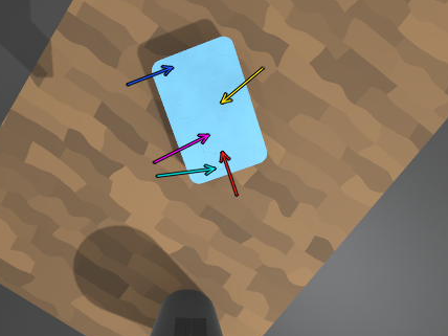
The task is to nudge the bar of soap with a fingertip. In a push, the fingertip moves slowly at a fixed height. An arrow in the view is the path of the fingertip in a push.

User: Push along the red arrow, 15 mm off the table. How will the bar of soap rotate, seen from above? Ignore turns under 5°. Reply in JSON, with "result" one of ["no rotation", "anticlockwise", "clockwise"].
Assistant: {"result": "no rotation"}

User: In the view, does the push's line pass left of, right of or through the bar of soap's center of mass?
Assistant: Through it

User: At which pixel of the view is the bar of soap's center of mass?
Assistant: (209, 112)

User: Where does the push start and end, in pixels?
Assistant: From (236, 195) to (222, 152)
